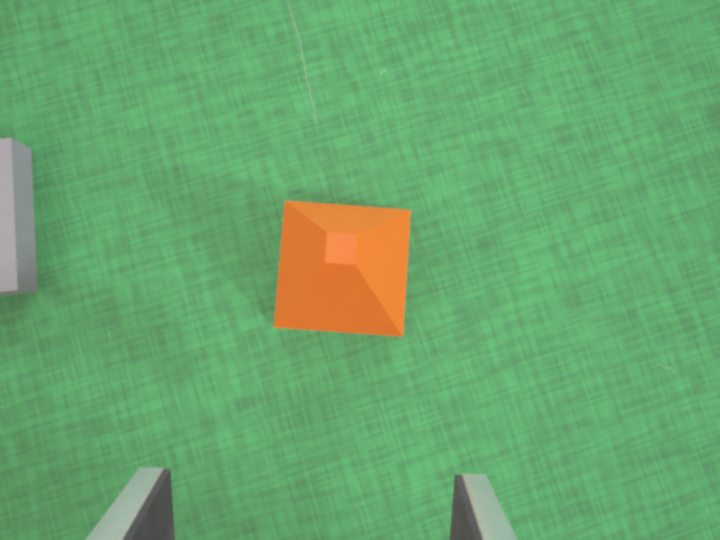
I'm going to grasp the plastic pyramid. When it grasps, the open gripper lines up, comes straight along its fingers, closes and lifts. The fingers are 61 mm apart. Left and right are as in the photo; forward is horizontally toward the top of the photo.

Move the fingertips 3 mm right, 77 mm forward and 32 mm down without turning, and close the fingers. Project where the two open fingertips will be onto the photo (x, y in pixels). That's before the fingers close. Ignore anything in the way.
[229, 195] and [436, 201]

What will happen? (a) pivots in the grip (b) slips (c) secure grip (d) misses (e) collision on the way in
c

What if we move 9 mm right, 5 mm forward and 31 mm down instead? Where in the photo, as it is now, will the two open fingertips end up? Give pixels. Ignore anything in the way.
[242, 450] and [460, 454]
